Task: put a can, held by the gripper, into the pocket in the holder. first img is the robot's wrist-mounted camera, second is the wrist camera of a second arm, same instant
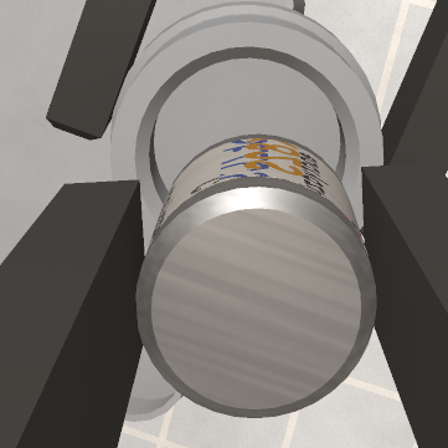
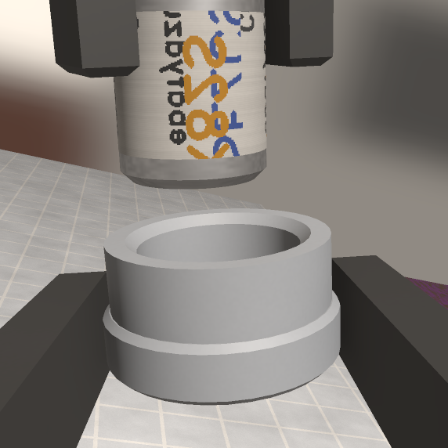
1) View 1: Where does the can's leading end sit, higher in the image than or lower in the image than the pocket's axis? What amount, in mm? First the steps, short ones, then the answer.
Leading end at (257, 225), pocket at (248, 158)
Gap along the axis ≈ 9.9 mm
Pushed straight in, it lands at (256, 207)
Its miss has a component of 49.4 px toward the bottom of the picture
Scale that way ≈ 6.26 px/mm
Offset = 49.4 / 6.26 = 7.9 mm
Answer: 7.9 mm lower

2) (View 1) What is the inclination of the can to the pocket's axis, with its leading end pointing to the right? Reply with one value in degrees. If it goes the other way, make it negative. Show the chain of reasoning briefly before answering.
Leading end at (257, 225)
30 mm back along its center line: (257, 289)
If it were straight, that would be at (262, 291)
The difference has a component of 4.9 px to the left
At about 8.26 px/mm, that's 4.9 / 8.26 = 0.6 mm
Its tail end leans asin(0.6 / 30) = 1° that way, so its leading end points to the right
Answer: 1
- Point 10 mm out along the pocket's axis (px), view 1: (249, 173)
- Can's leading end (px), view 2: (194, 176)
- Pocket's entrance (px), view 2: (218, 234)
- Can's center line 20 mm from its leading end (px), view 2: (190, 70)
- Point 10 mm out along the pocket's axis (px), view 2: (215, 182)
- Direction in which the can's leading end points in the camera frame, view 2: [0.01, 0.96, 0.27]
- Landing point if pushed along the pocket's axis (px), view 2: (197, 226)
